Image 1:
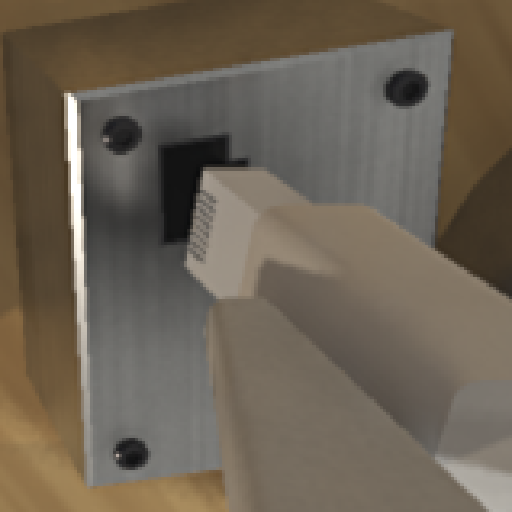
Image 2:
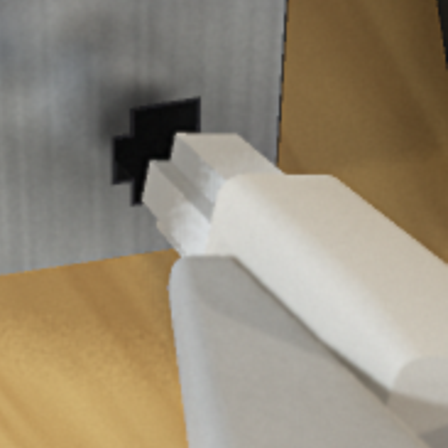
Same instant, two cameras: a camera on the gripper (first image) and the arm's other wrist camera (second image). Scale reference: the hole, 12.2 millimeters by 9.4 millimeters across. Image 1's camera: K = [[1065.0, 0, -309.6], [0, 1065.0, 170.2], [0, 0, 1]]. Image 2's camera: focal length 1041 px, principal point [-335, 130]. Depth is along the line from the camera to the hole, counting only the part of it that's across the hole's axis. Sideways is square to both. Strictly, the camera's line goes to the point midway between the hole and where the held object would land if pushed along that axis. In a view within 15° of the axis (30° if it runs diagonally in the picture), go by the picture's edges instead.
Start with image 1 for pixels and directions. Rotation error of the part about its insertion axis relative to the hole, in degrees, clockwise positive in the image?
+10
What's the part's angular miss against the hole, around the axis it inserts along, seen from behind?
10 degrees clockwise
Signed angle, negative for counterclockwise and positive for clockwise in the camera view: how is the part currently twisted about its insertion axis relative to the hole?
10°
